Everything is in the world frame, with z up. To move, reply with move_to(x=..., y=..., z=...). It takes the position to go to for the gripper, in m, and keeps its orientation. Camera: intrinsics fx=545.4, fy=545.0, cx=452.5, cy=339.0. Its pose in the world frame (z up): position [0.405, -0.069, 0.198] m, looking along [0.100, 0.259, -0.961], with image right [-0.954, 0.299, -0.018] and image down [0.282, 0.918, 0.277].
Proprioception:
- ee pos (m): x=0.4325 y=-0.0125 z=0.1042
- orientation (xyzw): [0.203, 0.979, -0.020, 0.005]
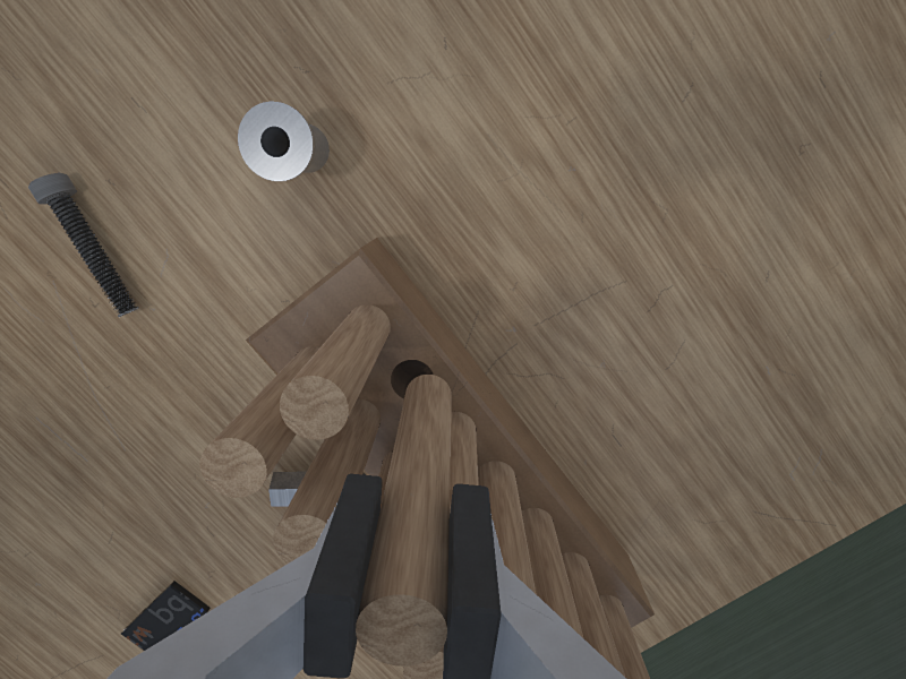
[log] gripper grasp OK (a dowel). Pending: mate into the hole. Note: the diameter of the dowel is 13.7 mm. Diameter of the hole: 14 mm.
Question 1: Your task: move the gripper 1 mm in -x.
move_to(x=0.4315, y=-0.0125, z=0.1042)
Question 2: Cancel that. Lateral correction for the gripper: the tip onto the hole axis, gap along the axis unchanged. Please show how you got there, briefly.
Now at x=0.4325 y=-0.0125 z=0.1042
Move by x=0.0053 y=-0.0023 z=0.0000
x: 0.4325 + 0.0053 = 0.4378
y: -0.0125 - 0.0023 = -0.0148
z: 0.1042 + 0.0000 = 0.1042
=> move_to(x=0.4378, y=-0.0148, z=0.1042)
